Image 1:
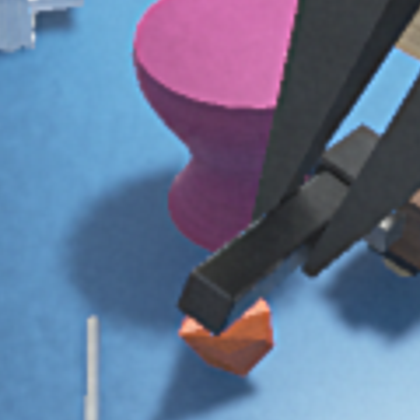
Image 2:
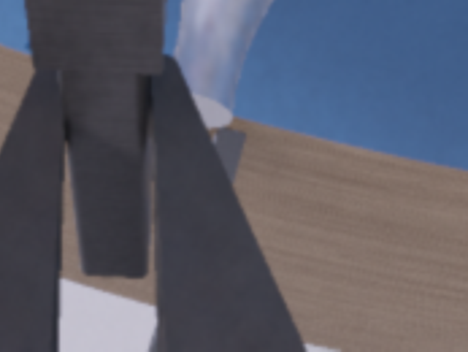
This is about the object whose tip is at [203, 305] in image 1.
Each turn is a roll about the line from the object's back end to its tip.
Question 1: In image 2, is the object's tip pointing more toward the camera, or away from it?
away
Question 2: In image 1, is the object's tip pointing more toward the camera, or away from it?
toward
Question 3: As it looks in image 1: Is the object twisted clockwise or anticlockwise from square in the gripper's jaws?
anticlockwise
